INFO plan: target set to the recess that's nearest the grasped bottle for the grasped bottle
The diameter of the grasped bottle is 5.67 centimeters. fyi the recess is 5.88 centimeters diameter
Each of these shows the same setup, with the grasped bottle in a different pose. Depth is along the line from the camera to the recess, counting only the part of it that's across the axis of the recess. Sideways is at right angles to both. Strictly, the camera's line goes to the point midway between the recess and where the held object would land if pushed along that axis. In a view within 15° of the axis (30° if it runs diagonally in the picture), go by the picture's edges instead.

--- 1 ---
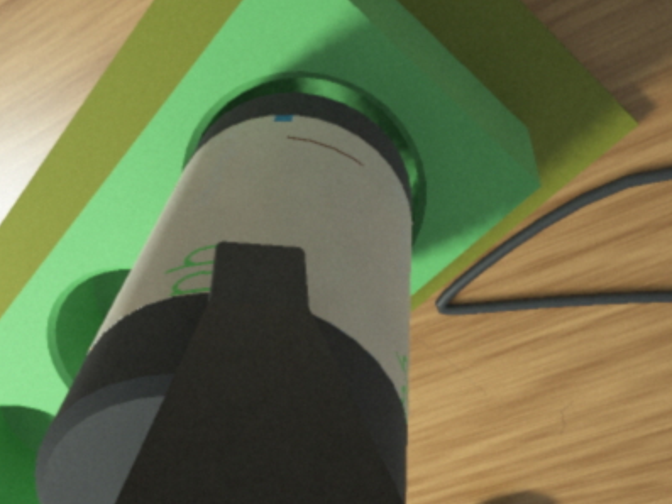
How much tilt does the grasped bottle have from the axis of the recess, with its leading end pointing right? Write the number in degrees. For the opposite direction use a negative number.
-3
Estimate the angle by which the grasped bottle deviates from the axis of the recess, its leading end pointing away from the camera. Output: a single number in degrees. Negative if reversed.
-3
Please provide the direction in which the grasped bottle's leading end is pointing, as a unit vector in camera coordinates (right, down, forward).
[0.15, -0.61, 0.78]
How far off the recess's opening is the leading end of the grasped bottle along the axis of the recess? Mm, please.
2.0 mm

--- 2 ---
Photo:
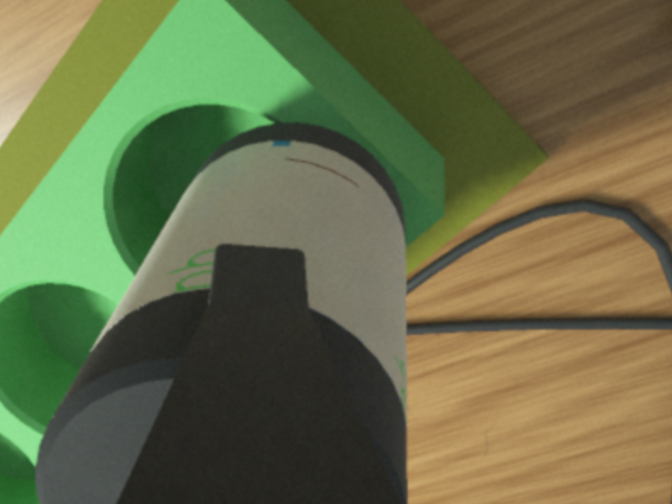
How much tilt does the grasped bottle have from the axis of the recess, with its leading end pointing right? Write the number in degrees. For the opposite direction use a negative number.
-2
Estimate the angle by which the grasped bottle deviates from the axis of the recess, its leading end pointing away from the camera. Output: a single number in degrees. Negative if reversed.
1
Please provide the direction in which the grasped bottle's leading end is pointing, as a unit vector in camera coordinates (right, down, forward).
[0.14, -0.54, 0.83]
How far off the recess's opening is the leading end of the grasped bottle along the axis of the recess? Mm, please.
1.2 mm

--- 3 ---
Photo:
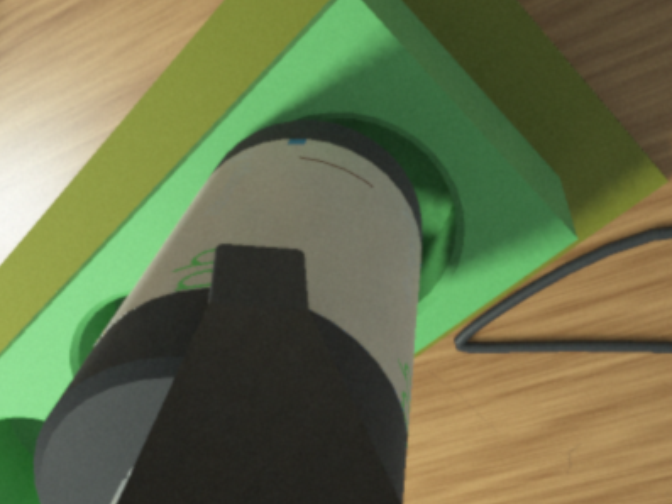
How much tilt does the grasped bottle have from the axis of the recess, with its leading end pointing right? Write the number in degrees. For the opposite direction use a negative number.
0
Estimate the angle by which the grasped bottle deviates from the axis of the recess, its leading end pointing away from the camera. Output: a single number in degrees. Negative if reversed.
0
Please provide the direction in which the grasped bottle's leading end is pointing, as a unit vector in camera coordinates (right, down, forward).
[0.19, -0.54, 0.82]
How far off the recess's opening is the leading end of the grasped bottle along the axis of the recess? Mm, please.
0.6 mm
